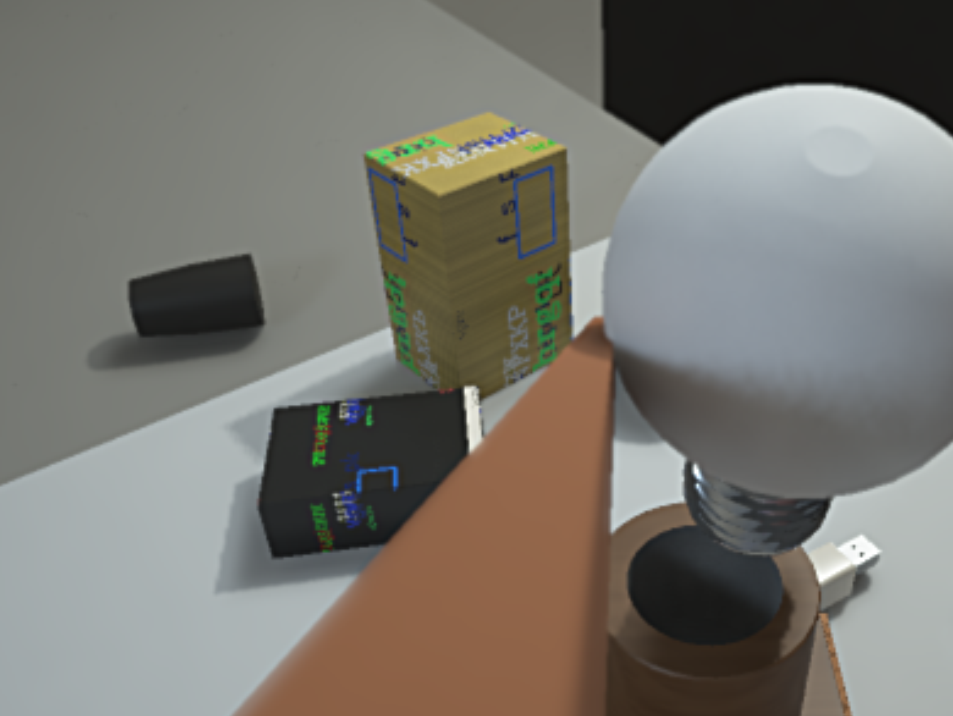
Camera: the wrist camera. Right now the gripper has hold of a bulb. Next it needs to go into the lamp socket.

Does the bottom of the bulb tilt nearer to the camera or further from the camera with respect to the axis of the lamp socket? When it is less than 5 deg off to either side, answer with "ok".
further

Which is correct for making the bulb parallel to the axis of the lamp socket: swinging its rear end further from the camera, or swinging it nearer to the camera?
further

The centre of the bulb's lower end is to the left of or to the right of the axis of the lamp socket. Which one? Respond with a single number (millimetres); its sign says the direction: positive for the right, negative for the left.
7

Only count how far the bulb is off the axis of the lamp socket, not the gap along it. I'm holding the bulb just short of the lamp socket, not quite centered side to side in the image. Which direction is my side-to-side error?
Rightward.

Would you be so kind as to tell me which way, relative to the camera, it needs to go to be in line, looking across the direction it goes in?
Toward the camera

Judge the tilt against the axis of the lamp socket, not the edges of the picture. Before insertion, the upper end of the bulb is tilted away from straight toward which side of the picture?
Right

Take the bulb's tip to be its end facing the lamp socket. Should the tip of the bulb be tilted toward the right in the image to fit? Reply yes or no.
yes
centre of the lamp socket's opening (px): (704, 581)
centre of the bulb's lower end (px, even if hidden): (755, 489)
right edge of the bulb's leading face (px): (824, 498)
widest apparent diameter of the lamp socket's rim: 157 px
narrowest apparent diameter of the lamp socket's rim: 120 px
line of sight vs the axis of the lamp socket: 42 deg
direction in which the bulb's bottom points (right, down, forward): [0.00, 0.55, 0.83]
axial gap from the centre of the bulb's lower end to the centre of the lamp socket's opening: 14 mm
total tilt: 21 deg
